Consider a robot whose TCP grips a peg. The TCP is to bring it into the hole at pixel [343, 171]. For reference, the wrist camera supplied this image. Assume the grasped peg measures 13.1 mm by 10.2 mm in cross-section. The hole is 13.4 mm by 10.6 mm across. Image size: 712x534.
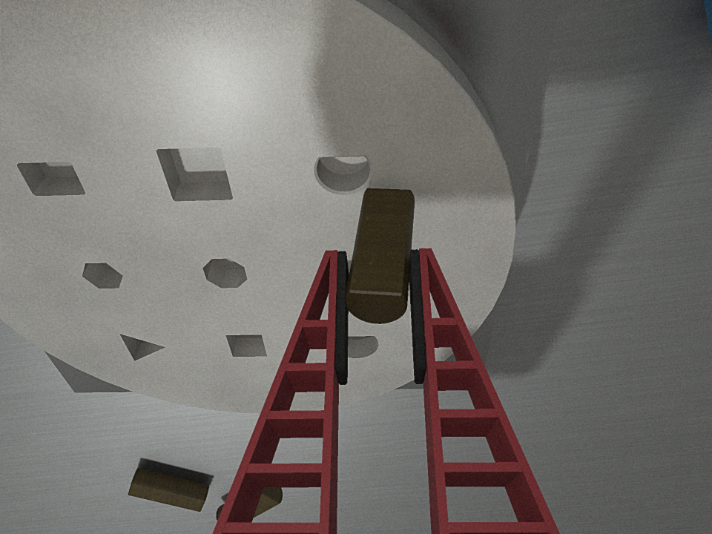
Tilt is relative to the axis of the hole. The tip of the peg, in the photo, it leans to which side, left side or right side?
right
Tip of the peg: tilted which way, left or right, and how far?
6° to the right
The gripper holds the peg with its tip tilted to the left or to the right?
The tip is tilted to the right.
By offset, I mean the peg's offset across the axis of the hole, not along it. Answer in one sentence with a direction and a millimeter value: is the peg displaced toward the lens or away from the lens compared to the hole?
It is displaced 5.4 mm away from the lens.
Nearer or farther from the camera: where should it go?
nearer
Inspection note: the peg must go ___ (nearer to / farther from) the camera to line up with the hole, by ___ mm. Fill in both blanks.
Nearer to, 5.4 mm
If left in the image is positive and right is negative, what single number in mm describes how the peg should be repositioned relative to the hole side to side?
+11.5 mm
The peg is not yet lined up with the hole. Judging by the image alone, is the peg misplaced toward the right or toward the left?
Toward the right
